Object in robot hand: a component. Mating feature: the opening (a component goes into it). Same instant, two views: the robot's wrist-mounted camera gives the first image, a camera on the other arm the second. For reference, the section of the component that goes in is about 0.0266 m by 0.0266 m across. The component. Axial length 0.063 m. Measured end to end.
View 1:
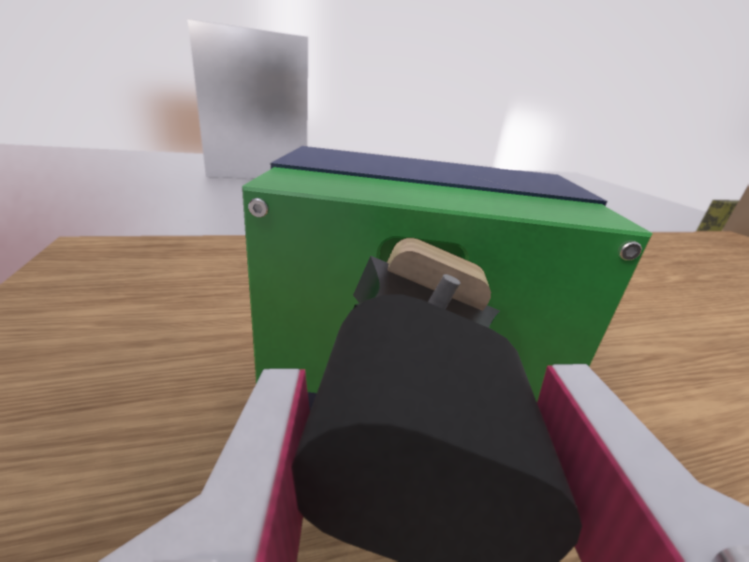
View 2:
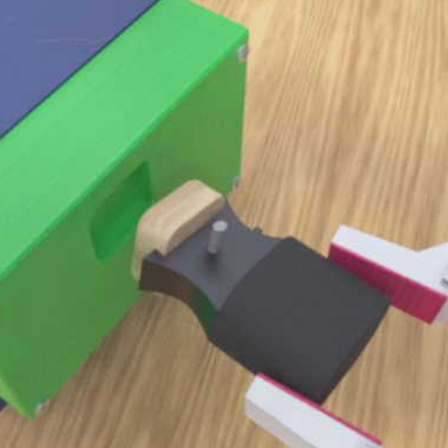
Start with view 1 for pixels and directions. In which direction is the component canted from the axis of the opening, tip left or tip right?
Right
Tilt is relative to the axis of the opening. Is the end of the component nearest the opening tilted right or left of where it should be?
right
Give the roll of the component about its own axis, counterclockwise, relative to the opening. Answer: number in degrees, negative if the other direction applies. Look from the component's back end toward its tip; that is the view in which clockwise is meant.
-17
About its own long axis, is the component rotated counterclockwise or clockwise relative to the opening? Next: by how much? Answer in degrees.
Clockwise, 17°
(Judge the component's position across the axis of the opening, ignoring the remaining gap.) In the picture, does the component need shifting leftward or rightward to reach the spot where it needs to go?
It needs shifting leftward.
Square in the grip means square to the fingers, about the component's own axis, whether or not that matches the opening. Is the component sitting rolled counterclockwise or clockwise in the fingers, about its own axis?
Clockwise
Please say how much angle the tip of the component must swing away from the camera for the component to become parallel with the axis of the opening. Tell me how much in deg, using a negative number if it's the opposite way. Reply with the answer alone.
-1
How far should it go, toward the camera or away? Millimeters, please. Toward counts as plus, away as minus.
-5 mm
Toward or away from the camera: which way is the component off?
Toward the camera
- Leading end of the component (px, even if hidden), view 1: (425, 289)
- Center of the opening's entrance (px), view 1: (418, 281)
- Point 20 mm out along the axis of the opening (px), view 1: (421, 314)
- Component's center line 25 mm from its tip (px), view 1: (426, 342)
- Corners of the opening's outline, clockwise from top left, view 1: (381, 237), (469, 247), (452, 320), (373, 311)
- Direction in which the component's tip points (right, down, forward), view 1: [0.11, -0.44, 0.89]
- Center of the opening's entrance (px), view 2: (125, 213)
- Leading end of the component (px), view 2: (163, 227)
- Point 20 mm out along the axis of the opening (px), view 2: (177, 247)
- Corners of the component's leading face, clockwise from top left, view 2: (139, 215), (197, 175), (183, 237), (129, 279)
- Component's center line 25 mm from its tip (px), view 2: (232, 274)
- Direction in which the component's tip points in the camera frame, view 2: [-0.77, -0.51, 0.39]
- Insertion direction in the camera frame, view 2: [-0.80, -0.48, 0.36]
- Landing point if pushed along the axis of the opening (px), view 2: (124, 203)
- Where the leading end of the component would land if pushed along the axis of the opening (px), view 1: (422, 268)
